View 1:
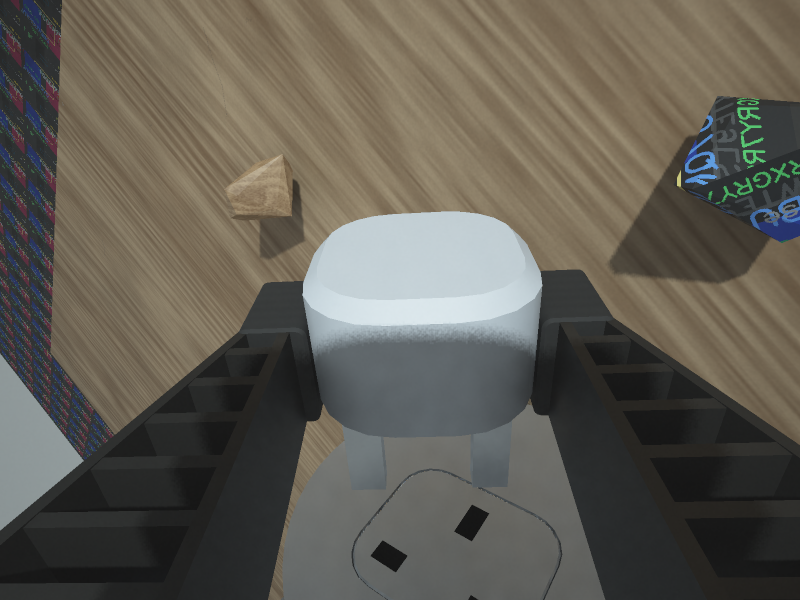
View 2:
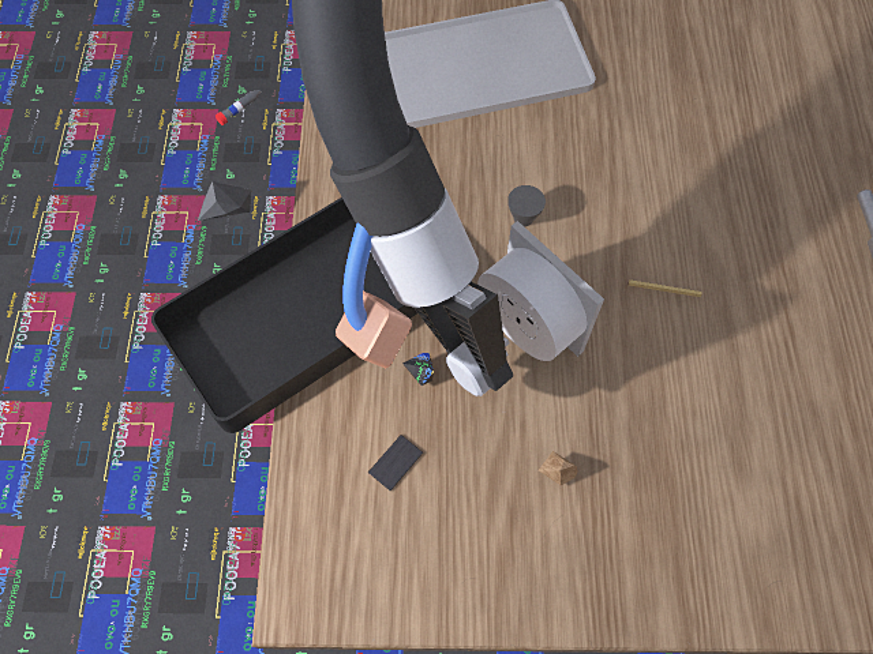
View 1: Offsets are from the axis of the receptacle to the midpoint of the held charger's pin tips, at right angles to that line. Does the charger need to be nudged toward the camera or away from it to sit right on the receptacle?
Toward it
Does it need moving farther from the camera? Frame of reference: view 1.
No.
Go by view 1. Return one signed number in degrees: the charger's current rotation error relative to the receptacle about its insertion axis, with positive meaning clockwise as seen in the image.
-34.0
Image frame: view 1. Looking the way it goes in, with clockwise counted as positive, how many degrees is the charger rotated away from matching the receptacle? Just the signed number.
-34.0
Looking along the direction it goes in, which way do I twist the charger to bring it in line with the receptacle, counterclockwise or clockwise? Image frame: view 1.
Twist it 34.0° clockwise.
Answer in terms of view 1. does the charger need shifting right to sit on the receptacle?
yes
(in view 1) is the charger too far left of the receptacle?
yes
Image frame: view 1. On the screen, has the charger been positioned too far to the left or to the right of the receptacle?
It has been positioned too far to the left.
